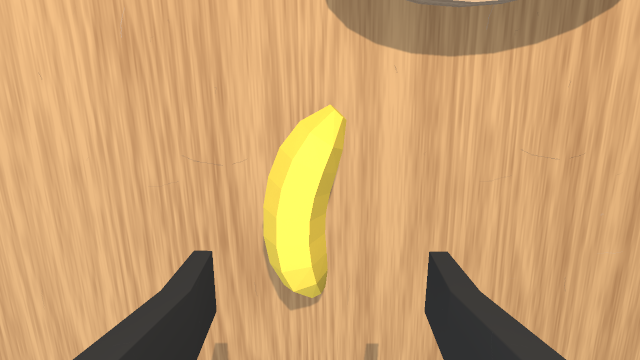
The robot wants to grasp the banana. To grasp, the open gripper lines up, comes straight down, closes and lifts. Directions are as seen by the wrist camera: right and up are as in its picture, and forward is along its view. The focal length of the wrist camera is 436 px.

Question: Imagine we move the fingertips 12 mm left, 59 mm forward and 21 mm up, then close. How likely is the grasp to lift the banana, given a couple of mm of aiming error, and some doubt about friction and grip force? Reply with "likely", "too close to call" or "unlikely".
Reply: too close to call

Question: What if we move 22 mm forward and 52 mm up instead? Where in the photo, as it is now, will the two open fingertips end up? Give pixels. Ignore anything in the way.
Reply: (229, 125) and (411, 125)

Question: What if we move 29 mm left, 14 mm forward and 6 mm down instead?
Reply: (141, 289) and (333, 289)
